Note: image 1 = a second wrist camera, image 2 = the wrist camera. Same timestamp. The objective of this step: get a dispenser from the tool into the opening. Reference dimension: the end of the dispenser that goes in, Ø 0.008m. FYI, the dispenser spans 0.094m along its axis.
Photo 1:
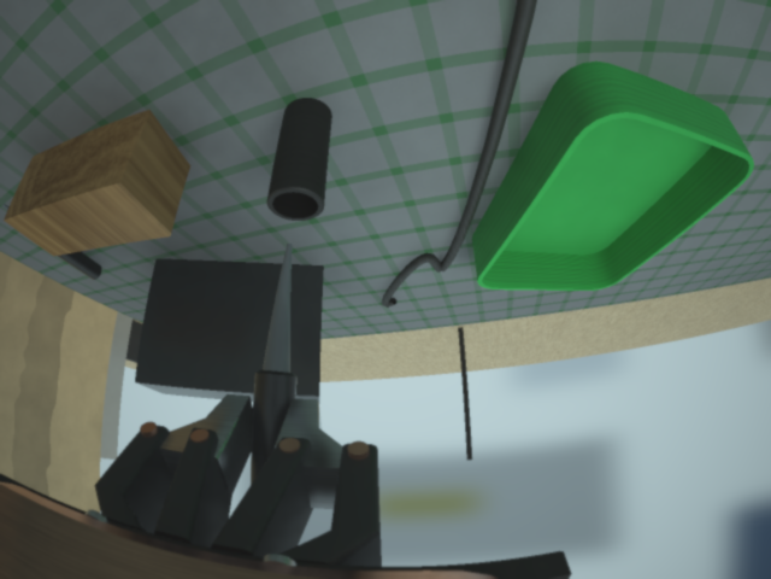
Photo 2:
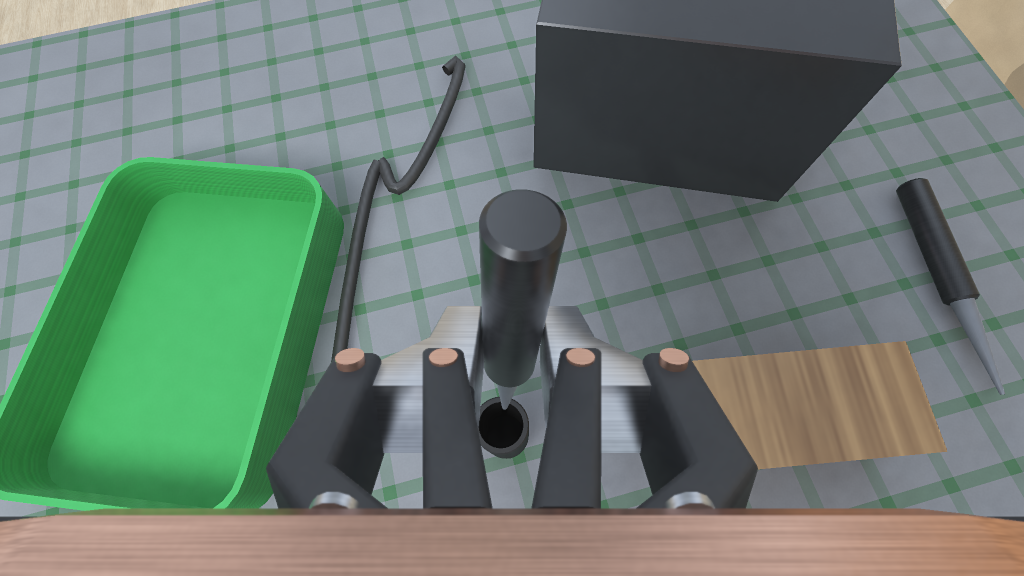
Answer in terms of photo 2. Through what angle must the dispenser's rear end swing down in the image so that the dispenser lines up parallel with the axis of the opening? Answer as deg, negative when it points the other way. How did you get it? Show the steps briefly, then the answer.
Tip at (504, 406)
50 mm back along its center line: (511, 344)
If it were straight, that would be at (494, 375)
The difference has a component of 31.8 px up in the image
At about 4.73 px/mm, that's 31.8 / 4.73 = 6.7 mm
Its rear end leans asin(6.7 / 50) = 8° that way, so its tip points down in the image
Answer: 8
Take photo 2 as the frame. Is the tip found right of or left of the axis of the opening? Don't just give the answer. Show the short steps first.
Tip at (504, 406), opening at (500, 424)
Gap along the axis ≈ 11.1 mm
Pushed straight in, it lands at (506, 411)
Its miss has a component of 5.3 px right
Scale that way ≈ 3.13 px/mm
Offset = 5.3 / 3.13 = 1.7 mm
Answer: right
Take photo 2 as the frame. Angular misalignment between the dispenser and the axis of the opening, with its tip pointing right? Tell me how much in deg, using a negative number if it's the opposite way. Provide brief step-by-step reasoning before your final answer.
Tip at (504, 406)
50 mm back along its center line: (511, 344)
If it were straight, that would be at (494, 375)
The difference has a component of 16.3 px right
At about 4.79 px/mm, that's 16.3 / 4.79 = 3.4 mm
Its rear end leans asin(3.4 / 50) = 4° that way, so its tip points left
Answer: -4
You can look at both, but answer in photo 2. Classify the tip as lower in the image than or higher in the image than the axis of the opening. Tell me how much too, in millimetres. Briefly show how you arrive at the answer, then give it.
Tip at (504, 406), opening at (500, 424)
Gap along the axis ≈ 11.1 mm
Pushed straight in, it lands at (506, 411)
Its miss has a component of 13.3 px up in the image
Scale that way ≈ 3.22 px/mm
Offset = 13.3 / 3.22 = 4.1 mm
Answer: higher, 4.1 mm
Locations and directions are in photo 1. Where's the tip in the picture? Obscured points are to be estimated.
(289, 244)
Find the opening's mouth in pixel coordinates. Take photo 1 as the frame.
(295, 205)
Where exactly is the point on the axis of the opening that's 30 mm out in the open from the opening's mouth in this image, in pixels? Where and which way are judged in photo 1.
(286, 297)
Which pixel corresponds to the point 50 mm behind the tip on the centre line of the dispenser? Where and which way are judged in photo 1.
(273, 414)
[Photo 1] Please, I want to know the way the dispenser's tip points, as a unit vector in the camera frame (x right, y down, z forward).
[0.04, -0.96, 0.27]
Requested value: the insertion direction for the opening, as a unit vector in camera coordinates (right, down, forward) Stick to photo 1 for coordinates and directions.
[-0.03, -0.92, 0.39]
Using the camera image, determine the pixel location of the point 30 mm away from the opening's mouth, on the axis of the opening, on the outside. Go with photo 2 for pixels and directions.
(495, 413)
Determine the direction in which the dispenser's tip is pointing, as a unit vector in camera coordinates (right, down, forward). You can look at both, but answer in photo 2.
[-0.04, 0.48, 0.88]
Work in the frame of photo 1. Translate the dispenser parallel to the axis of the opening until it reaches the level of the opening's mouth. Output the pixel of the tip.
(292, 213)
